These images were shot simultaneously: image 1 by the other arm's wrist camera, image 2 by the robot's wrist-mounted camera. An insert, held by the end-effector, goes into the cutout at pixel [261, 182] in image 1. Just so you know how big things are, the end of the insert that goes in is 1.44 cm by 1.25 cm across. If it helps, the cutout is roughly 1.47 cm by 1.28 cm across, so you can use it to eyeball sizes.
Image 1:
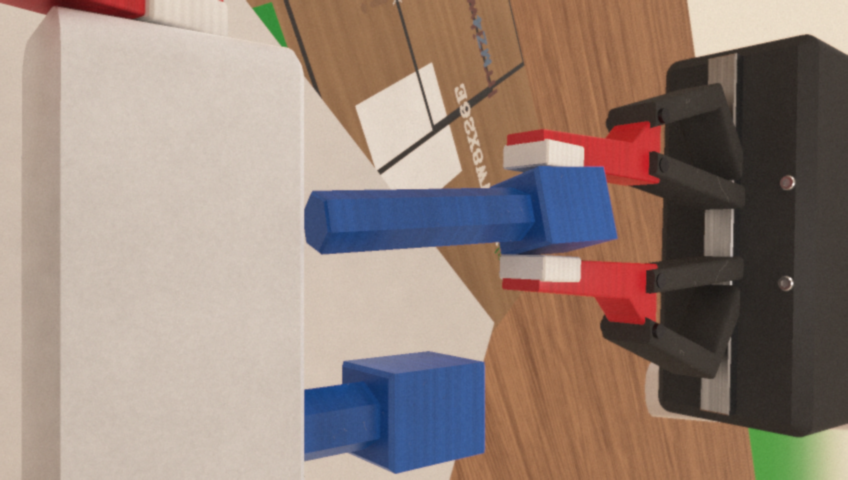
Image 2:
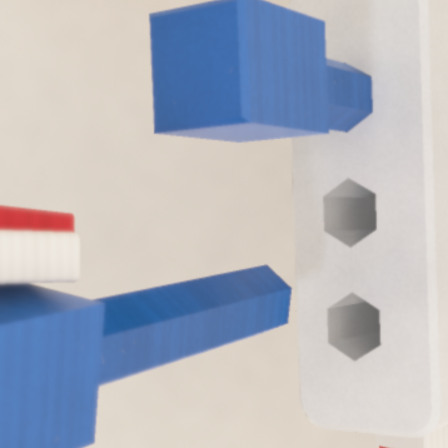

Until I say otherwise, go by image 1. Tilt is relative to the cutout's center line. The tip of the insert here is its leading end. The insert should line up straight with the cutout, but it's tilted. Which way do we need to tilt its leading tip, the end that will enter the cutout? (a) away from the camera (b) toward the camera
b
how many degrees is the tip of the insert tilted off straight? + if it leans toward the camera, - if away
-3°
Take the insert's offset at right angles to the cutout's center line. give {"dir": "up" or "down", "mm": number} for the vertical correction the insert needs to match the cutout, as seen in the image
{"dir": "up", "mm": 8}
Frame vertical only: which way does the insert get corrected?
Toward the top
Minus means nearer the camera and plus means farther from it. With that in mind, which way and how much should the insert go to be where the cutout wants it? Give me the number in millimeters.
-10 mm
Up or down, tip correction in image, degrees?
Up 3°
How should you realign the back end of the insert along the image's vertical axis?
Tilt it down
